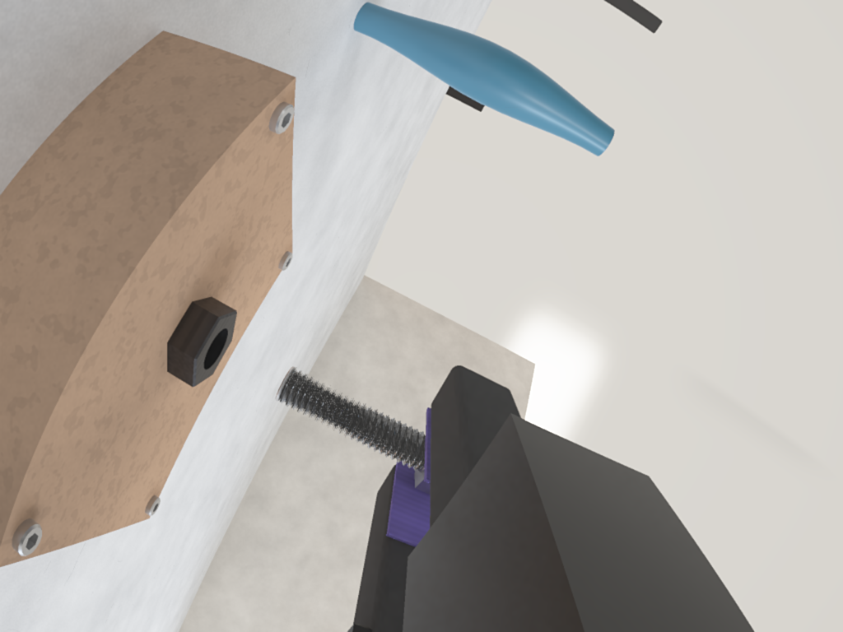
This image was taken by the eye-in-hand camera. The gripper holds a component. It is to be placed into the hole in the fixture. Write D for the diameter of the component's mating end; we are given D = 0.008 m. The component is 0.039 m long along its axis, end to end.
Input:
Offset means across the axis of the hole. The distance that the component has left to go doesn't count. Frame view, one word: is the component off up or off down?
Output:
up
